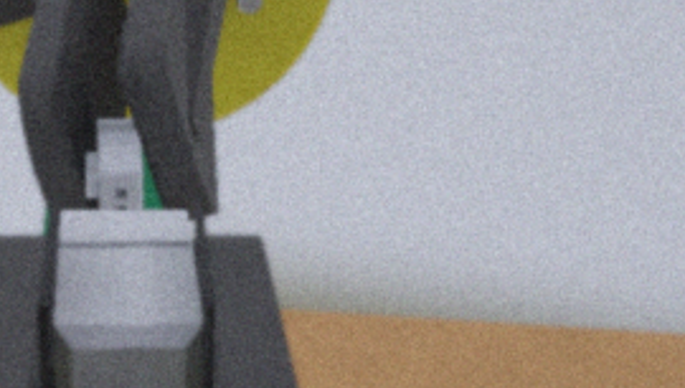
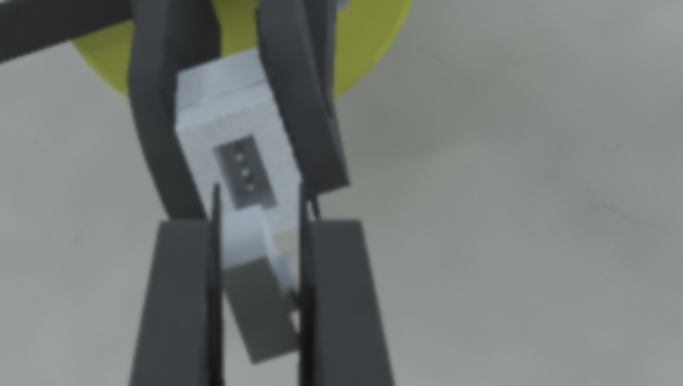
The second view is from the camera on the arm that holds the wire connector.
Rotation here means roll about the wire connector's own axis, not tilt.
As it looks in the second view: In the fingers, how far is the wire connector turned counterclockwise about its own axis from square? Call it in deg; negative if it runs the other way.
18
